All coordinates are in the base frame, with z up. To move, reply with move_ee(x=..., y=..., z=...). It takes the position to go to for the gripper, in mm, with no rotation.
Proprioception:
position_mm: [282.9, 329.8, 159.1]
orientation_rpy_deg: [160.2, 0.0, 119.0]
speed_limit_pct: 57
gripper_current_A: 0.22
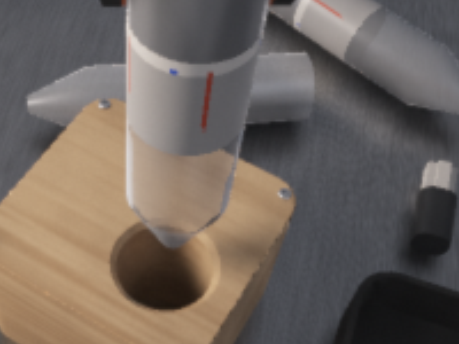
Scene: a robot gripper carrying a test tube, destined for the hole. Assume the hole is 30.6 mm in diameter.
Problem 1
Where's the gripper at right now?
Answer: [282.9, 329.8, 159.1]

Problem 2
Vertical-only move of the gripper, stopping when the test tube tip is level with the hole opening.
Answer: move_ee(x=282.9, y=329.8, z=150.3)
